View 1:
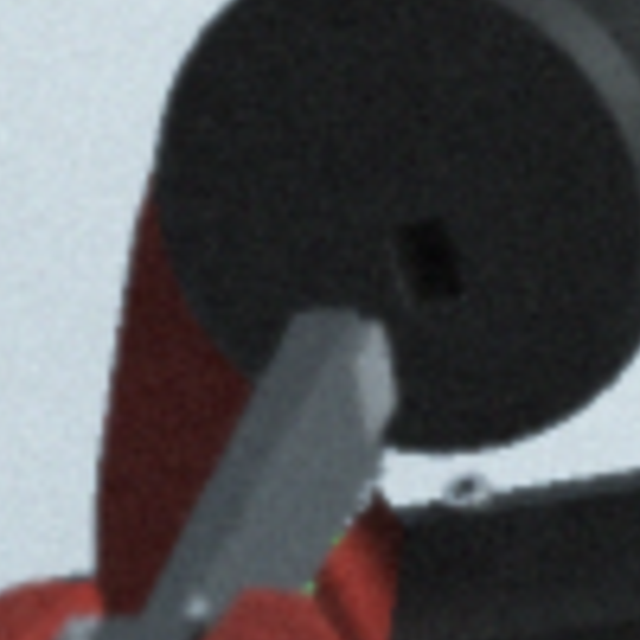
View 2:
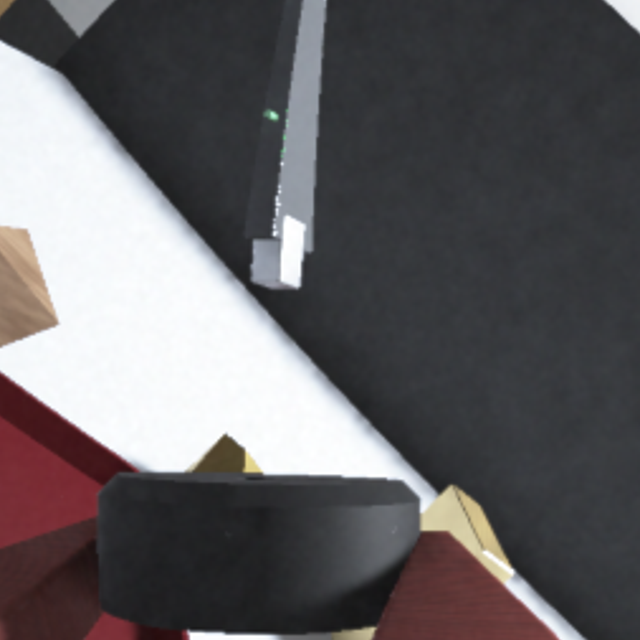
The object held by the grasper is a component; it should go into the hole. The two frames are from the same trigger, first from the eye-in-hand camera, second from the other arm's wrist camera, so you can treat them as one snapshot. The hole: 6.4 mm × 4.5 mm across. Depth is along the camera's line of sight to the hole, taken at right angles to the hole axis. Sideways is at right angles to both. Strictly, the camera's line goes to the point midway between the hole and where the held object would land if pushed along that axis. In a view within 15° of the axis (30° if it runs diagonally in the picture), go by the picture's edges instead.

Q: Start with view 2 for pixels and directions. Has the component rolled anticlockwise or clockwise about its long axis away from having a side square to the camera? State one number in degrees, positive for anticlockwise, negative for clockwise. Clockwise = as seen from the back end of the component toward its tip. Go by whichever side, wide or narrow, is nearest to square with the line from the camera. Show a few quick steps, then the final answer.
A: Across its tip, its midline runs from (260, 284) to (290, 285)
Square to the camera, that would run from (258, 283) to (292, 286)
So it's rolled about 27° clockwise
Final answer: -27

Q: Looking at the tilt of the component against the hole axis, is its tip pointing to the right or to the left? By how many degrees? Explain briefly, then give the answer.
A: Tip at (275, 284)
30 mm back along its center line: (299, 54)
If it were straight, that would be at (292, 55)
The difference has a component of 7.2 px to the right
At about 7.6 px/mm, that's 7.2 / 7.6 = 0.9 mm
Its back end leans asin(0.9 / 30) = 2° that way, so its tip points to the left
Final answer: 2 deg left

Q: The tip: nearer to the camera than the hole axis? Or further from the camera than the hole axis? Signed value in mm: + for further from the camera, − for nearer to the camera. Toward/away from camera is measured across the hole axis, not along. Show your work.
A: View 2: tip at (275, 284), hole at (253, 478)
View 1: tip at (359, 364), hole at (425, 264)
Let g be the gap along the axis, d the offset away from view 2's camera, and s the offset to the right in view 2
s ≈ 2.1 mm
In view 2 it looks 23.7 mm out along the axis: 1.0 g + 0.04 d = 23.7
In view 1 it looks 0.2 mm across the axis (right is positive): -0.93 d + 0.37 s = 0.2
Solving: g = 23.7 mm, d = 0.6 mm
Final answer: 0.6

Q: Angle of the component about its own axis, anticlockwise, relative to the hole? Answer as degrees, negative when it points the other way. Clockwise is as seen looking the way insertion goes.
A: -7

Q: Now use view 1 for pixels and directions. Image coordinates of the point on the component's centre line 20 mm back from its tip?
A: (283, 490)

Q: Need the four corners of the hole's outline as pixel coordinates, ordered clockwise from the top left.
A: (385, 229), (442, 218), (464, 298), (408, 308)

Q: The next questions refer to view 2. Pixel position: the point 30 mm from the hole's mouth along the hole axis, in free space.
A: (261, 232)

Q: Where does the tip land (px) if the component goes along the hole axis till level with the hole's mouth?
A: (270, 478)

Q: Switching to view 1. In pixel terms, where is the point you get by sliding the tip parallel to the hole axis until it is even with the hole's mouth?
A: (442, 243)

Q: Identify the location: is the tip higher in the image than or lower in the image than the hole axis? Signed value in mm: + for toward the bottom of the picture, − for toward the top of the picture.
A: -1.7

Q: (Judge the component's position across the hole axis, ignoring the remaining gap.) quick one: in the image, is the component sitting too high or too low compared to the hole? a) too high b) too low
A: a
